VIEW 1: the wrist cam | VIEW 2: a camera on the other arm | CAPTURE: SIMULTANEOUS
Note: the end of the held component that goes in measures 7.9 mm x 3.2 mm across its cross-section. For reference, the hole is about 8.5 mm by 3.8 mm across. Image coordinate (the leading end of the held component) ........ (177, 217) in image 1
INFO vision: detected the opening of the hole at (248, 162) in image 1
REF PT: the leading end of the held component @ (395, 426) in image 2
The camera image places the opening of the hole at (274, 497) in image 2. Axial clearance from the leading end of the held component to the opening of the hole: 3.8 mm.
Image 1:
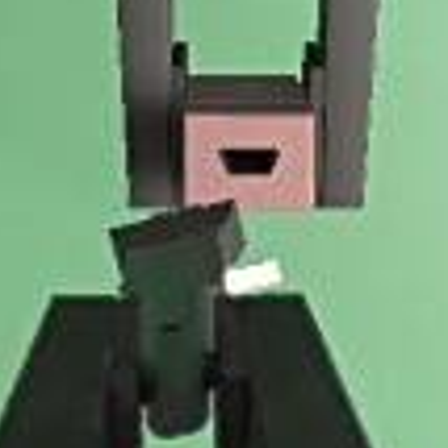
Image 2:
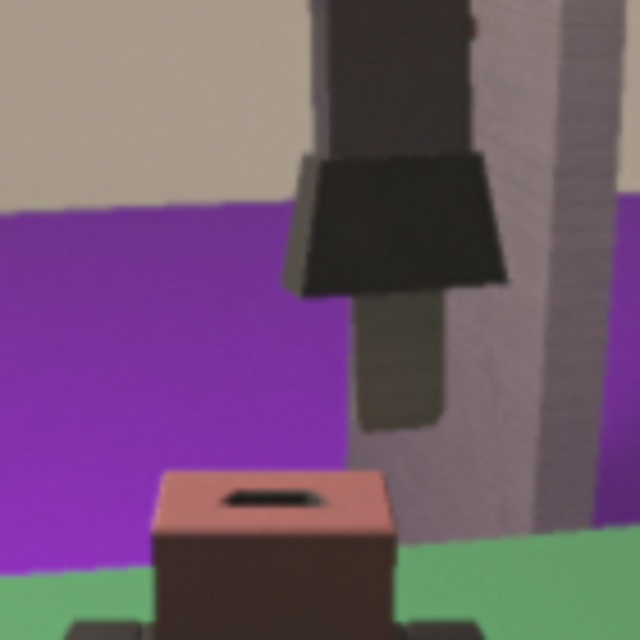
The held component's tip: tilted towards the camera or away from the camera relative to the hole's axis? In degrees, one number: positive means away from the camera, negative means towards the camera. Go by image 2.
-0.2
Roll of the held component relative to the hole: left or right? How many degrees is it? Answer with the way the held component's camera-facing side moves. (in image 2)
13.9° right
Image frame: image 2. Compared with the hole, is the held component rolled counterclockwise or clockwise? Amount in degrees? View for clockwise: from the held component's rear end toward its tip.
13.9° counterclockwise
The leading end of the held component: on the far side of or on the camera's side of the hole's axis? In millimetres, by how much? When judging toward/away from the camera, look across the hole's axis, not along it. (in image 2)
7.8 mm to the far side
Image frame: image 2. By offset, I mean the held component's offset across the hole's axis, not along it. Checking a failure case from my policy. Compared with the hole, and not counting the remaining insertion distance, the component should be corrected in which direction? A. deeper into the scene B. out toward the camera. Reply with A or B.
B
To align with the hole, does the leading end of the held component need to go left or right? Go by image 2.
Left
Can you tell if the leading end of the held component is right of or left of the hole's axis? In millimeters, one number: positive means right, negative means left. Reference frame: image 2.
9.9
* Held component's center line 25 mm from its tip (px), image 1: (177, 261)
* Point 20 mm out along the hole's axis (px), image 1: (252, 190)
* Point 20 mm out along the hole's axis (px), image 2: (274, 251)
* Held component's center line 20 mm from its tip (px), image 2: (393, 190)
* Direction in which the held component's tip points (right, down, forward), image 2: [0.03, 0.96, 0.27]
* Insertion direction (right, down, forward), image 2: [0.00, 0.96, 0.27]
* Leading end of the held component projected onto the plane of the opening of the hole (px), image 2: (394, 469)
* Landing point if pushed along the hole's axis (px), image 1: (178, 211)
